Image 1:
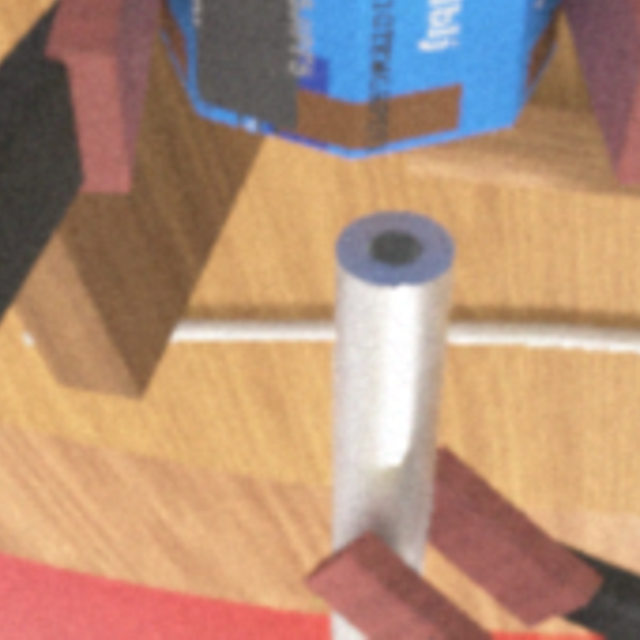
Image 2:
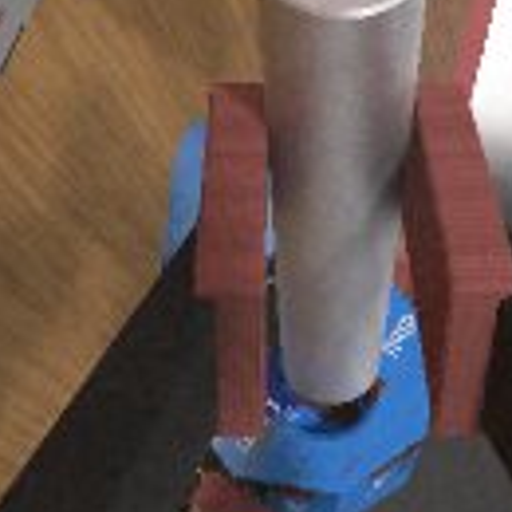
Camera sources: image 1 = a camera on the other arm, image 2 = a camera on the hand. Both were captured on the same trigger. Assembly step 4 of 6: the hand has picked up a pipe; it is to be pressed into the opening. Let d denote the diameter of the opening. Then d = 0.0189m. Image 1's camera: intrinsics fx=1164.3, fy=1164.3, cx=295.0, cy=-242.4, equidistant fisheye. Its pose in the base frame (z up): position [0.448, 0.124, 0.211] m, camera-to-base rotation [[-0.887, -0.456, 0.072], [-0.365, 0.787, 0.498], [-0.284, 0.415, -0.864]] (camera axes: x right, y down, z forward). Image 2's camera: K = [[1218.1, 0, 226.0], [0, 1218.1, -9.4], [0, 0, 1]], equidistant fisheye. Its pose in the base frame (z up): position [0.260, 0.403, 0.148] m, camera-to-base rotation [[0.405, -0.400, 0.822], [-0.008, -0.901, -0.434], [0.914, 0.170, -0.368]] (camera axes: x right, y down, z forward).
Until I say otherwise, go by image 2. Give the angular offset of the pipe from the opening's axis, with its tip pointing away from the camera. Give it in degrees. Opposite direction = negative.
0
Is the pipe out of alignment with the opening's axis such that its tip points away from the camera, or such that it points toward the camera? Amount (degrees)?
0°
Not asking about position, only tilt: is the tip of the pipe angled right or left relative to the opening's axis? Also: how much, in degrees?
2° right
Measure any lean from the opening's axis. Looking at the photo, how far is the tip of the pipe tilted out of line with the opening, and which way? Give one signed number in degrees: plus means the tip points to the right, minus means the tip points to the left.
2°
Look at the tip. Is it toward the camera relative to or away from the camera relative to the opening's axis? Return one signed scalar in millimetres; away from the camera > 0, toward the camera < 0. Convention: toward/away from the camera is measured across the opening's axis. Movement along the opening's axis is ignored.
-4.7
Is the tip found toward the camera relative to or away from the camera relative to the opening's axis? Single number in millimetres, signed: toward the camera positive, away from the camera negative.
4.7
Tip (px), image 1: [395, 248]
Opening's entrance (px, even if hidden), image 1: [377, 64]
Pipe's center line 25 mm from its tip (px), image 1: [389, 361]
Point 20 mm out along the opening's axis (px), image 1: [371, 182]
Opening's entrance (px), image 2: [323, 389]
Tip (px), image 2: [331, 358]
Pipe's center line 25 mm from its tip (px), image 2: [333, 302]
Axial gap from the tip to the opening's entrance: 30.3 mm
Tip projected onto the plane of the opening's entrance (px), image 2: [323, 411]
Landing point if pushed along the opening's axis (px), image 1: [407, 75]
